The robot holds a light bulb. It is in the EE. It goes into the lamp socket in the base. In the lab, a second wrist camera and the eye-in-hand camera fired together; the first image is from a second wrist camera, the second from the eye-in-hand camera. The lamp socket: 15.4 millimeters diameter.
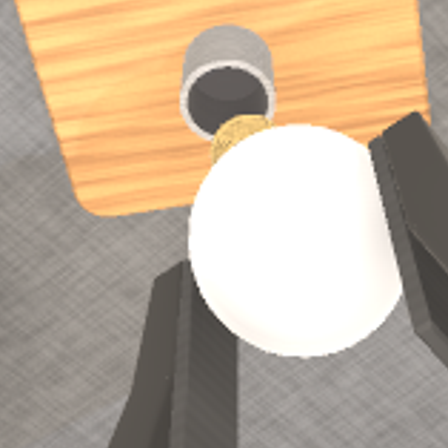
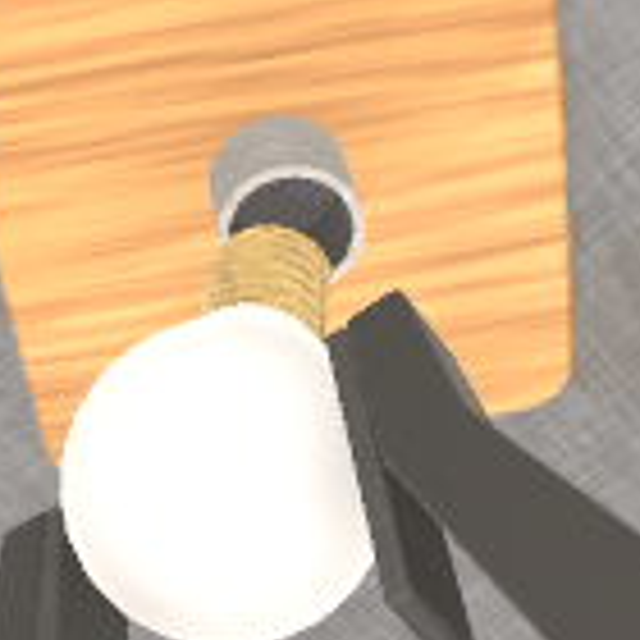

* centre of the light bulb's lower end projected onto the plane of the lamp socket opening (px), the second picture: x=263, y=219
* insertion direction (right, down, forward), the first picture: [0.00, -0.41, 0.91]
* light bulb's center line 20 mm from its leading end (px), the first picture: x=276, y=199
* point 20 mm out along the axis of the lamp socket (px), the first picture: x=227, y=163
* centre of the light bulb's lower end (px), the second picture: x=273, y=271
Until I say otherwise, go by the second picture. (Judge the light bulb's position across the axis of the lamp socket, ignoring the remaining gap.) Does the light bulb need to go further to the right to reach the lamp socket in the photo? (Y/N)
Y
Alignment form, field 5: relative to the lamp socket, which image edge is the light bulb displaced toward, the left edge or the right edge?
Left edge
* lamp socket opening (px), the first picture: x=227, y=102
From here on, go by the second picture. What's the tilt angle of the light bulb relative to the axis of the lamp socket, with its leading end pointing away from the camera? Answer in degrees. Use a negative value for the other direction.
-7
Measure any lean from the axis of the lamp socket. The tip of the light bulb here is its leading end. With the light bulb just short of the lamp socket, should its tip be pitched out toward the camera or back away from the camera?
Back away from the camera
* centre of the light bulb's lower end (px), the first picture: x=246, y=149
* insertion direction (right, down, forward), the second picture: [0.00, -0.40, 0.92]
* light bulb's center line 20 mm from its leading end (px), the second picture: x=246, y=394
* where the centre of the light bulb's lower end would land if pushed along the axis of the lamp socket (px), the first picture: x=245, y=112
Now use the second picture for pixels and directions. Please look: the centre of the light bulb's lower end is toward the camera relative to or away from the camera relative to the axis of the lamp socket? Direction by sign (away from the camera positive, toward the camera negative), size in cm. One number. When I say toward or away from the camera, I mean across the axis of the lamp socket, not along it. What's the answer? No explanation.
-0.27
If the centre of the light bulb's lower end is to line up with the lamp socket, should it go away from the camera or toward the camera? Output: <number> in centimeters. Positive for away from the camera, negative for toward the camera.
+0.27
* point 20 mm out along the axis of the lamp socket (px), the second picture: x=310, y=320
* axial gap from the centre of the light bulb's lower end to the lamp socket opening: 1.27 cm
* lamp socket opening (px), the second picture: x=291, y=233
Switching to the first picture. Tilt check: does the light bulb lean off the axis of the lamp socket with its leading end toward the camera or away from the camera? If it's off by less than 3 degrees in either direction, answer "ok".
away
